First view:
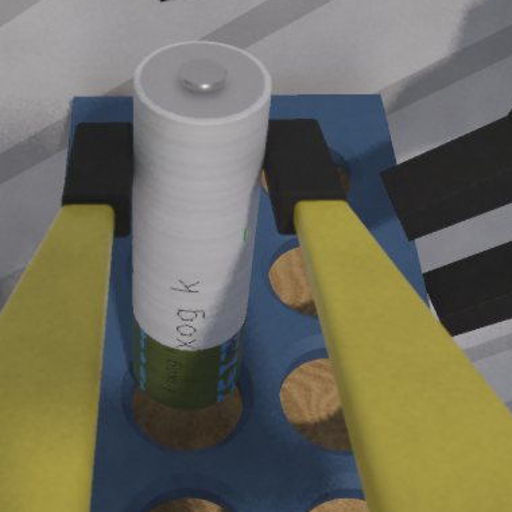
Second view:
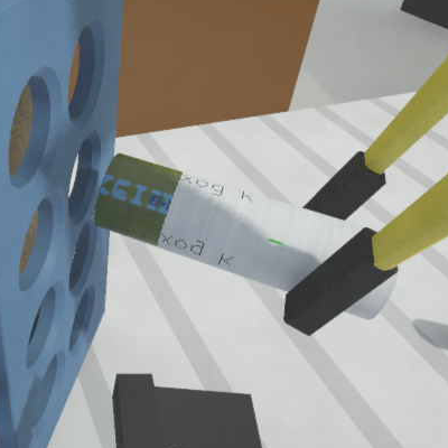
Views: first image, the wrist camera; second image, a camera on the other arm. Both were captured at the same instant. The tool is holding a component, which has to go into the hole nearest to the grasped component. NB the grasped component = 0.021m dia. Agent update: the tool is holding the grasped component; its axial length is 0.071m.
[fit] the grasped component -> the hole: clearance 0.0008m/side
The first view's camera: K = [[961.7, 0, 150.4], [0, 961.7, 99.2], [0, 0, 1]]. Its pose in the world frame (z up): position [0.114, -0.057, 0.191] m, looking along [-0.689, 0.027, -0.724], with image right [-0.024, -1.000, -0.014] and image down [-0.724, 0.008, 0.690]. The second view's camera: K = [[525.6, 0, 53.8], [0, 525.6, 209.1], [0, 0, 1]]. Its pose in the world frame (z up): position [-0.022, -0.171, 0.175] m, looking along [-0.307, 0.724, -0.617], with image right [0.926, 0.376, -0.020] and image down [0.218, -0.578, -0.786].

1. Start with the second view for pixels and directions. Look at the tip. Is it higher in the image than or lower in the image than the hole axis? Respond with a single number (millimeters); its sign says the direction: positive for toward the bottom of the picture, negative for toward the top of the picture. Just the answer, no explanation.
2
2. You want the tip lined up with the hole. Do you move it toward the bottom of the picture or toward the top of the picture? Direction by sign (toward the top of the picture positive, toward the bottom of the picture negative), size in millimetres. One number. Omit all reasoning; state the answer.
2
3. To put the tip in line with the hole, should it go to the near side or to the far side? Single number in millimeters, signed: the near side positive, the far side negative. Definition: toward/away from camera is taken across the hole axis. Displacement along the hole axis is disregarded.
2
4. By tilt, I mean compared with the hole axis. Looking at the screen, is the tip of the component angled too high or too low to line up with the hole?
Too high
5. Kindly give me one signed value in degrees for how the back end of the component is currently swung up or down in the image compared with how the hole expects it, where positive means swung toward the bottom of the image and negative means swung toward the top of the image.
+5.7°
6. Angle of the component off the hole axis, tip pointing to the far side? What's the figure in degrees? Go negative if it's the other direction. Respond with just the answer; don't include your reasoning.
-1.7
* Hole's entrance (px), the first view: [187, 391]
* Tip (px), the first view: [186, 364]
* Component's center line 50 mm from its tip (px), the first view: [197, 176]
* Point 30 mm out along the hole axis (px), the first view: [187, 304]
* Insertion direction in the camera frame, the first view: [0.02, 0.72, 0.69]
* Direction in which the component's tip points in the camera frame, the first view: [-0.01, 0.79, 0.62]
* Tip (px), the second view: [106, 189]
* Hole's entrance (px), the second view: [85, 178]
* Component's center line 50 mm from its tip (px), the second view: [295, 250]
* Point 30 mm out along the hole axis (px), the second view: [195, 201]
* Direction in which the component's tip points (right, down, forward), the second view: [-0.91, -0.31, 0.27]
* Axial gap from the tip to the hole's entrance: 6 mm
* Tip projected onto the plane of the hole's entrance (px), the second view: [85, 184]
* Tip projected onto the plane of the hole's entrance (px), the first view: [186, 381]
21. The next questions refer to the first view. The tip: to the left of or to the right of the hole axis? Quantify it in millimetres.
0 mm
